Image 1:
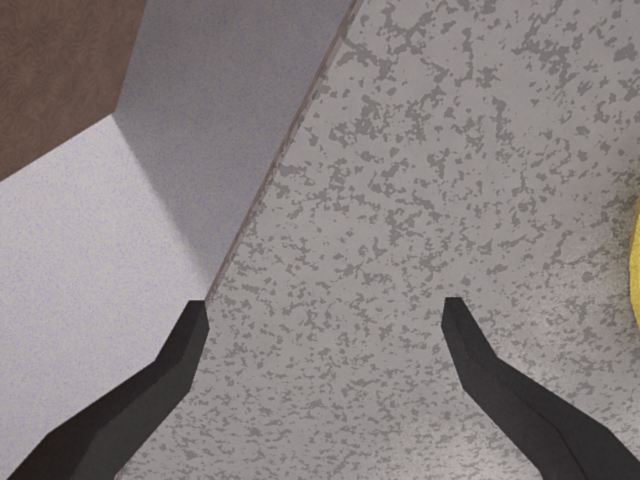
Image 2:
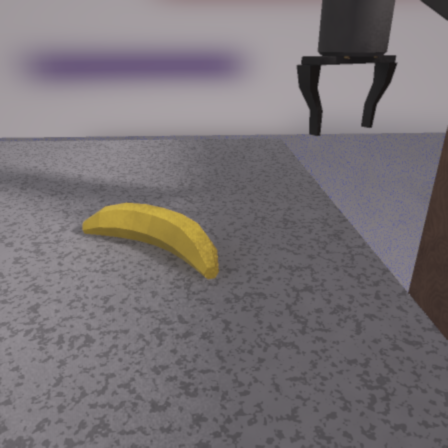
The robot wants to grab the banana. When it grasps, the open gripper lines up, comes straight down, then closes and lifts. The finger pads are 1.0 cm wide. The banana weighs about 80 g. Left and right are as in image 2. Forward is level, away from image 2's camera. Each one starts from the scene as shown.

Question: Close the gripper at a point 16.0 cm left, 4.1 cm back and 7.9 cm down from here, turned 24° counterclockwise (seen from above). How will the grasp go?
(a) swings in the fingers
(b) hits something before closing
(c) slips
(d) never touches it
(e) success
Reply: e

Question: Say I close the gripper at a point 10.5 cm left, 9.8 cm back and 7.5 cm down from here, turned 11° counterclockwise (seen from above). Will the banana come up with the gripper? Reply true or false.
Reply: false

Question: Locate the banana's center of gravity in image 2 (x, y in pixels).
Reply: (155, 230)

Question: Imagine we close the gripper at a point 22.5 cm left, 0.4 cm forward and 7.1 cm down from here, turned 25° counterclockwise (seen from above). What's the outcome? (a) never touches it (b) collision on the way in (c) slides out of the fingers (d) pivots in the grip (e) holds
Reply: a

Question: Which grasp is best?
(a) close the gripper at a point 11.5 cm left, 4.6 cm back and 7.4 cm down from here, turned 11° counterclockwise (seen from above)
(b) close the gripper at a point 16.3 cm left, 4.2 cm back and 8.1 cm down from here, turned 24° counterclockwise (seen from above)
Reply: (b)

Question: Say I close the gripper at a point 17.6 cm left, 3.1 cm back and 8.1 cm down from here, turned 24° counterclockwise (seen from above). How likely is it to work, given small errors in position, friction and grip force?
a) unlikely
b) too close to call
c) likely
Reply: c

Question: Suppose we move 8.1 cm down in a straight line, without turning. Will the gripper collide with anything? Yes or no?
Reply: No

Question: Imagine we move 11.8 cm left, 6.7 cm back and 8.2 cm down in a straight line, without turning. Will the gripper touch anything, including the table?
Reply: Yes

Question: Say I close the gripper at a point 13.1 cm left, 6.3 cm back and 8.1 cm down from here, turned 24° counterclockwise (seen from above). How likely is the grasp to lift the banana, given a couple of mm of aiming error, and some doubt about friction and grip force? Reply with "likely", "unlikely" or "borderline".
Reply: likely

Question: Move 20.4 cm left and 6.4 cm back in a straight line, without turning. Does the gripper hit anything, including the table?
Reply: No.

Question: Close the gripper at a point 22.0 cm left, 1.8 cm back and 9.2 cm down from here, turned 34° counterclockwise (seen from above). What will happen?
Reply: A finger hits the table on the way in.
